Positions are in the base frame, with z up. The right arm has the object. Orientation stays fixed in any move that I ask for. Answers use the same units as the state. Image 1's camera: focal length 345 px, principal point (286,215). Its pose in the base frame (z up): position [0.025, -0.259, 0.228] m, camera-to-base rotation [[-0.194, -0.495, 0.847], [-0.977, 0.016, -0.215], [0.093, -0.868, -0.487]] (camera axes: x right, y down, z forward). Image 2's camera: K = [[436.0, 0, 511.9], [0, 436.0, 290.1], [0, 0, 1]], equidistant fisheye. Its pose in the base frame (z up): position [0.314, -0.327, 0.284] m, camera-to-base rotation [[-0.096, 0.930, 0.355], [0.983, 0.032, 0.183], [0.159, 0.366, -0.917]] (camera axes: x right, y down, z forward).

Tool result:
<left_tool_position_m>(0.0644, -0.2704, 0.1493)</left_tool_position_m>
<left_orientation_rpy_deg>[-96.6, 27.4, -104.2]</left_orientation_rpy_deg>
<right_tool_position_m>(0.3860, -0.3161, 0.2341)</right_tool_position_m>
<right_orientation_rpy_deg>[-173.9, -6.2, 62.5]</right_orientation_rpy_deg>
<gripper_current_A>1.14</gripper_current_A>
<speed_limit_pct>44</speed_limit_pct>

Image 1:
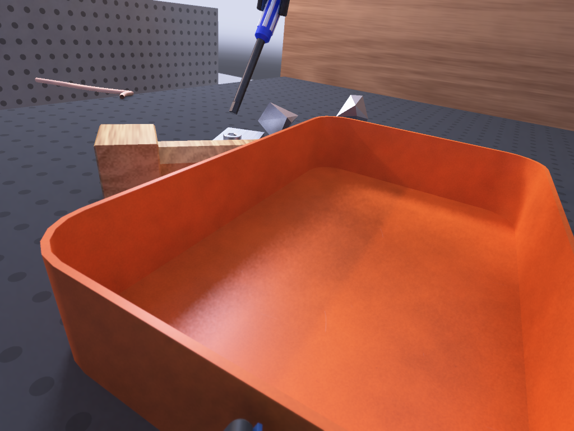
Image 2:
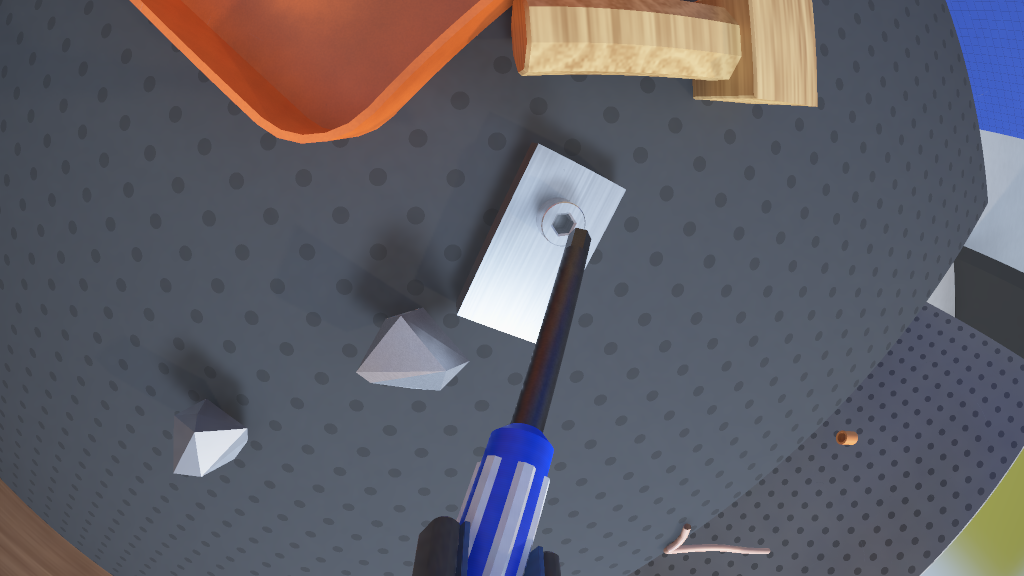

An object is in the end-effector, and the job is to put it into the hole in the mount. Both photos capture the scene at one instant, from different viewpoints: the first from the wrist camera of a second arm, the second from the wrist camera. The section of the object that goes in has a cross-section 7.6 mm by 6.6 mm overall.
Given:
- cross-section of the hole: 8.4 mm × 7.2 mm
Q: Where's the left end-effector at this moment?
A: (0.0644, -0.2704, 0.1493)
